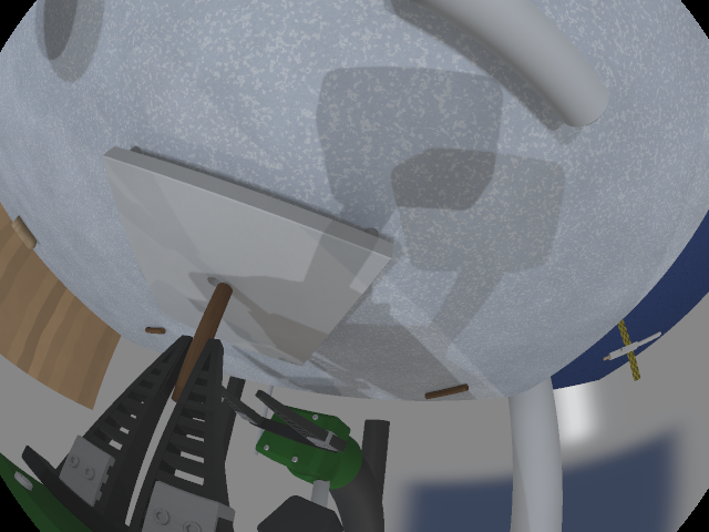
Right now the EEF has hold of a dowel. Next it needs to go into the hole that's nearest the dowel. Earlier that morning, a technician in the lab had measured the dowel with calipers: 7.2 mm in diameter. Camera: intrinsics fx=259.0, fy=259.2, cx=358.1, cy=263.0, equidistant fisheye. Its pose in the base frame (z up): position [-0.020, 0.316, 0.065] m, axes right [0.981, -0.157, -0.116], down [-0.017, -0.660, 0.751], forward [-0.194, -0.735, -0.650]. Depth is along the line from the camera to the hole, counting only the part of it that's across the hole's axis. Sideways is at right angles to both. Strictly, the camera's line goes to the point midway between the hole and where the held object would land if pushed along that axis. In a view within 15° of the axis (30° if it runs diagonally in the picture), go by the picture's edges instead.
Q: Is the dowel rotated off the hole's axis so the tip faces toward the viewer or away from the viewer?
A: Away
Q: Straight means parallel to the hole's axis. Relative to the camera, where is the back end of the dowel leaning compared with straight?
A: Toward the camera
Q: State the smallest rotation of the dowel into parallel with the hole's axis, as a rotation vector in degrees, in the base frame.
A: [7, -8, 0]
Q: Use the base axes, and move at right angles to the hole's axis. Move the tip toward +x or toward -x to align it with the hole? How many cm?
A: 0.6 cm -x
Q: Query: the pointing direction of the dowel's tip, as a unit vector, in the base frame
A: [-0.15, -0.13, -0.98]
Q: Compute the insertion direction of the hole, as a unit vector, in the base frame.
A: [0.00, 0.00, -1.00]
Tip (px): (224, 288)
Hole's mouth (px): (215, 282)
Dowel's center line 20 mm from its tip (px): (208, 327)
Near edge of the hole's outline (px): (216, 278)
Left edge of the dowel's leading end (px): (217, 284)
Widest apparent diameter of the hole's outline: 18 px
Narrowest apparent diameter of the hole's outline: 8 px
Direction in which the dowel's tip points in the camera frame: [-0.01, -0.65, 0.76]
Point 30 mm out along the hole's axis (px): (186, 345)
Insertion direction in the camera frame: [0.12, -0.75, 0.65]
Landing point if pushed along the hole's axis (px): (226, 284)
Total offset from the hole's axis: 0.6 cm
